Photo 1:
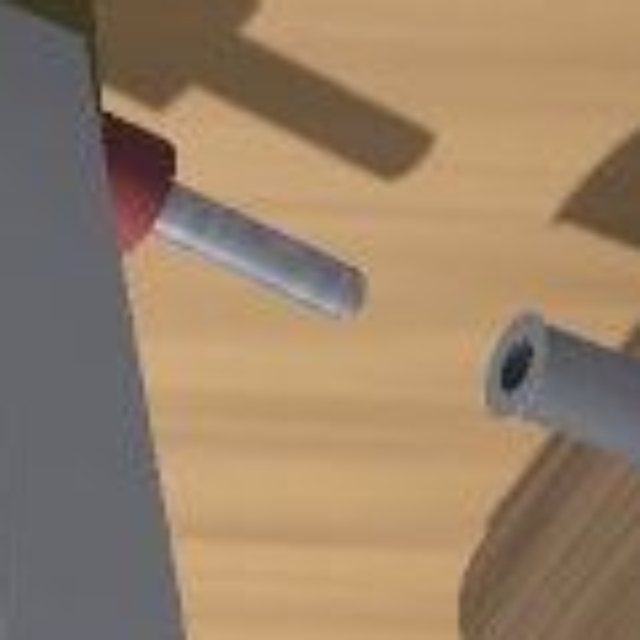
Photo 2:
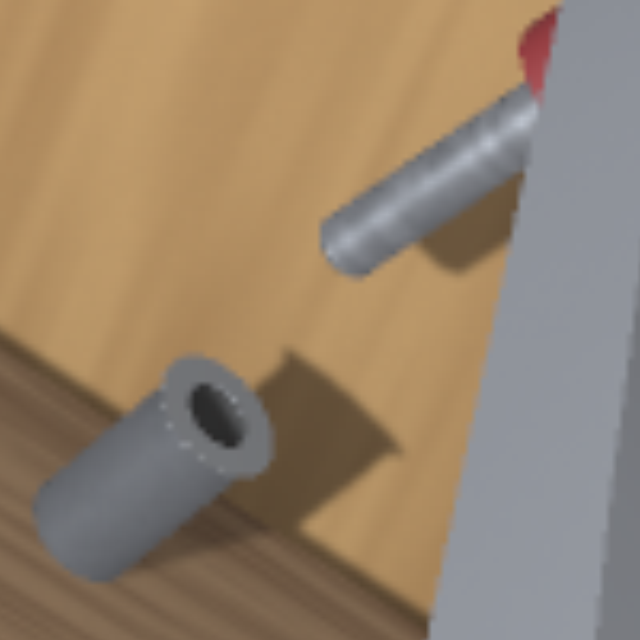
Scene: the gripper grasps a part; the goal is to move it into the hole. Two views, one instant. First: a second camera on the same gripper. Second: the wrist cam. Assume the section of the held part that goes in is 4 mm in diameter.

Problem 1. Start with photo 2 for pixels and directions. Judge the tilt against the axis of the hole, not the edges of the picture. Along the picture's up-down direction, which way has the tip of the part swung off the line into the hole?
Upward
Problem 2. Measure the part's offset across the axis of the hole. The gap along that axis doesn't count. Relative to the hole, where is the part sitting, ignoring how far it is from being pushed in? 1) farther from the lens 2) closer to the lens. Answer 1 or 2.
1
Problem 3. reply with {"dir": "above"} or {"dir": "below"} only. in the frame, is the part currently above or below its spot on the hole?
{"dir": "above"}
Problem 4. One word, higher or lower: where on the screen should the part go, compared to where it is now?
lower
